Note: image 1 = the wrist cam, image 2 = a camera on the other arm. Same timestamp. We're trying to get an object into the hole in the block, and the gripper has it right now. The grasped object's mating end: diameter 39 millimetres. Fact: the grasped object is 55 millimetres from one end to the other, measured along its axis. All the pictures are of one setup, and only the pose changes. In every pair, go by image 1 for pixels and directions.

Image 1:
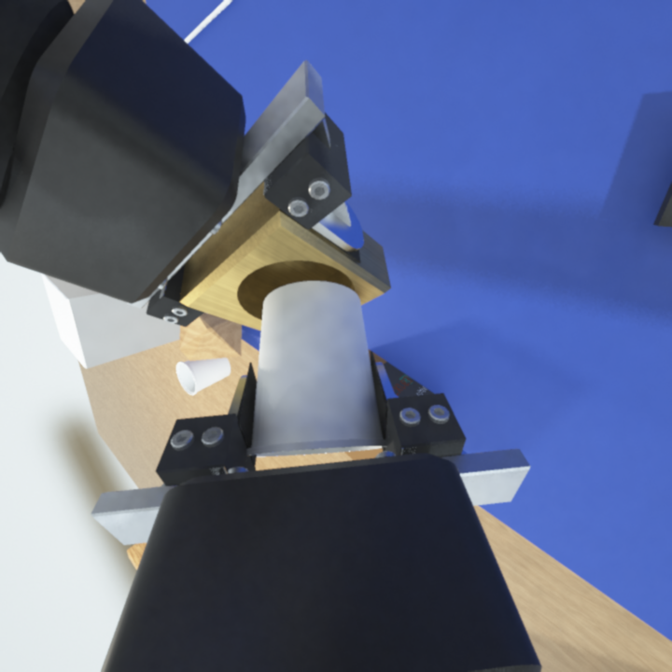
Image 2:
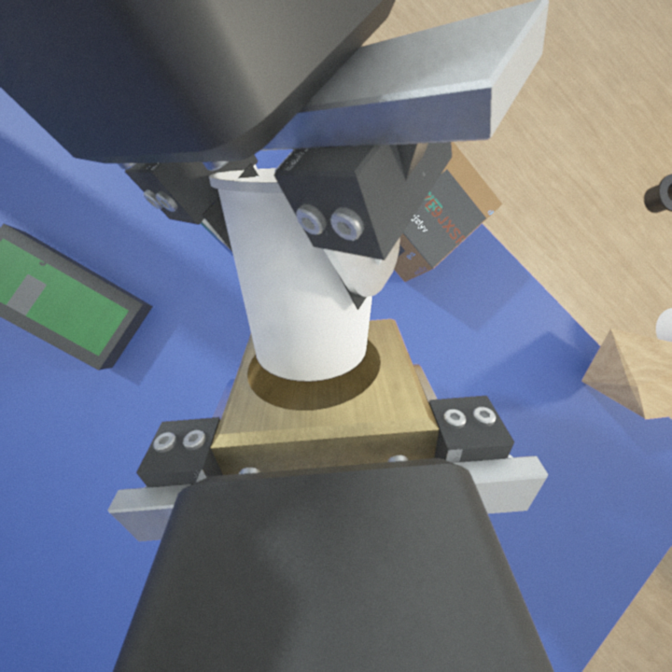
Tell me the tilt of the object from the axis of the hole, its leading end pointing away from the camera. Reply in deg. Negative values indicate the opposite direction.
-4
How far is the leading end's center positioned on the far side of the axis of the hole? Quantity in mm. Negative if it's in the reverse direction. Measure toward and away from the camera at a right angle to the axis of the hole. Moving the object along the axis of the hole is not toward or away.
4
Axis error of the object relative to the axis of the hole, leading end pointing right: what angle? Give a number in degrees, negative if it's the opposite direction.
2
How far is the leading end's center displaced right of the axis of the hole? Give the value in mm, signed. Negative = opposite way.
6
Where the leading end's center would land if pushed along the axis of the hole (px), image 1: (312, 303)

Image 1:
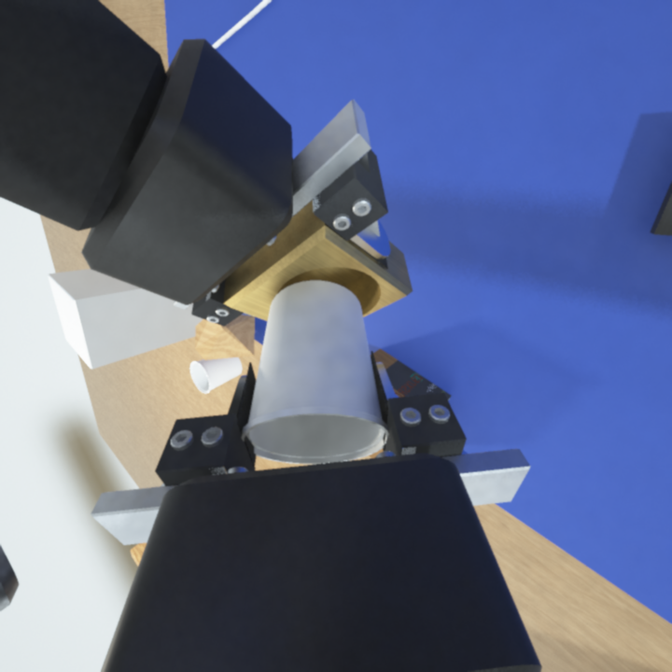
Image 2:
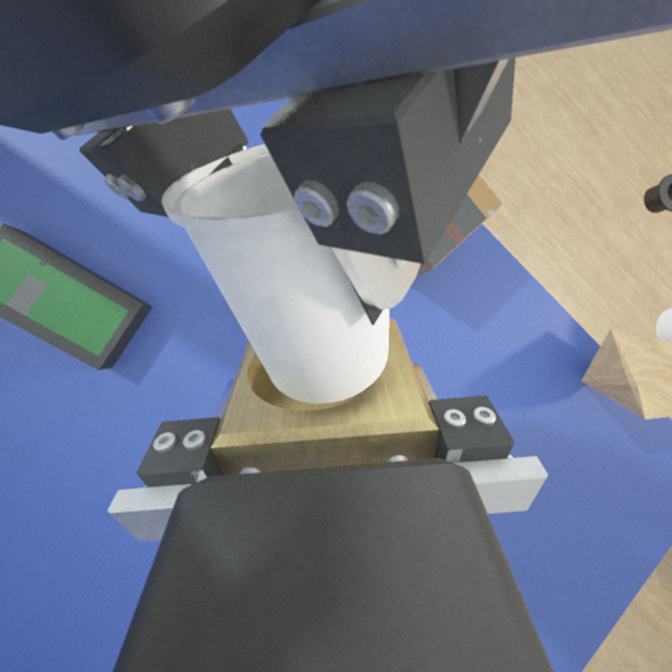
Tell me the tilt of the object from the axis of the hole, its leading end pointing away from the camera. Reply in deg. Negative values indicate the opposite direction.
11
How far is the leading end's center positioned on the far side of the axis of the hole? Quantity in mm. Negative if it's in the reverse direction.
0
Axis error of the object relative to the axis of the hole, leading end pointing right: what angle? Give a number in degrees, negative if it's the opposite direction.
3
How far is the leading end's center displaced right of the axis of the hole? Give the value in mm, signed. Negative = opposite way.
-6
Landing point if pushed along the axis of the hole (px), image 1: (315, 302)
